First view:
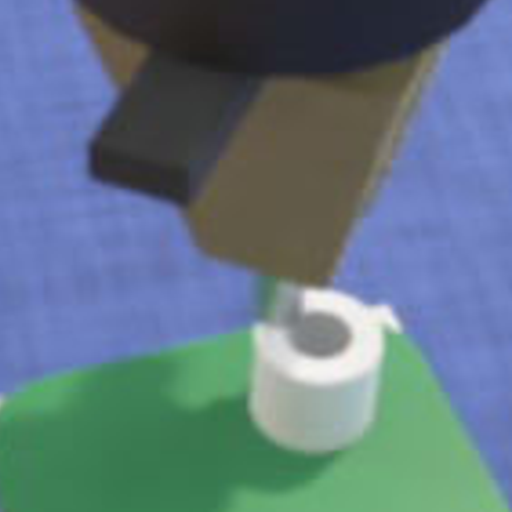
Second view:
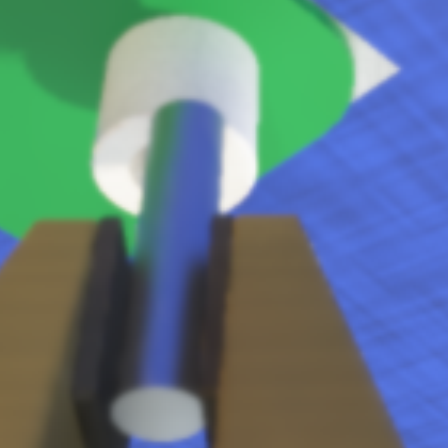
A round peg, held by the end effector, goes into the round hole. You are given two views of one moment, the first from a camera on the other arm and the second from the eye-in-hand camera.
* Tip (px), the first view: [278, 308]
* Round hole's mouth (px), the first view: [319, 334]
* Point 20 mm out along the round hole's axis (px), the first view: [330, 230]
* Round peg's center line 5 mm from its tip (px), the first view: [279, 283]
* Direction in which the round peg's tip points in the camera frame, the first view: [0.03, 0.68, 0.74]
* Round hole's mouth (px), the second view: [173, 171]
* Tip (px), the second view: [188, 126]
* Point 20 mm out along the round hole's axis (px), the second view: [158, 335]
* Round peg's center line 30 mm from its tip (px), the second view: [162, 387]
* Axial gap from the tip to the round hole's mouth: 0.2 mm
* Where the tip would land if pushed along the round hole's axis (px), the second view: [188, 125]
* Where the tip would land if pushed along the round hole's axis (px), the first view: [277, 308]
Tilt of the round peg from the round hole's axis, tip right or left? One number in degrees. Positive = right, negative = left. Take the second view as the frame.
1
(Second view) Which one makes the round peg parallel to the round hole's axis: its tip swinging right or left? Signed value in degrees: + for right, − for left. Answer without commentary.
-1
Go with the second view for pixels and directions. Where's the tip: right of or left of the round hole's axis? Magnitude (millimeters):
Right, 1.1 mm
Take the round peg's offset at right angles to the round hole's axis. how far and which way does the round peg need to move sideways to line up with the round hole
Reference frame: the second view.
1.1 mm left
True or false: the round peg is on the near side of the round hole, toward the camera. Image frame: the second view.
True
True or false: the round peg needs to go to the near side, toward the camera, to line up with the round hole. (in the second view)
False
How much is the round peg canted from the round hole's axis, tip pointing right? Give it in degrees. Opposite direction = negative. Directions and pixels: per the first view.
1
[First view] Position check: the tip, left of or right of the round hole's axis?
Left
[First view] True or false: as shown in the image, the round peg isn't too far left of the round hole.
False
